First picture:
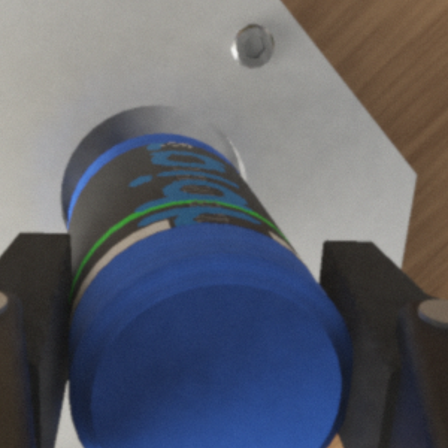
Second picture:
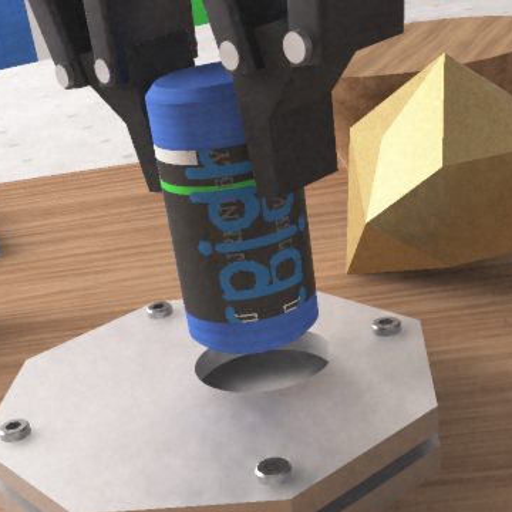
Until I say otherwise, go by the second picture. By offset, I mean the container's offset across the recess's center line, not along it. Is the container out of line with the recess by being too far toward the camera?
Yes
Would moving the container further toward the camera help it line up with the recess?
No
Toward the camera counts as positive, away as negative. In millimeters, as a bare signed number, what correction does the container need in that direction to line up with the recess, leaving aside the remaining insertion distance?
-0.6
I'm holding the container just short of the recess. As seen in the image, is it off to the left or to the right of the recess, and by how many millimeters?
To the left, 0.8 mm
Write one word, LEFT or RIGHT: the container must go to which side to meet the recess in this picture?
RIGHT
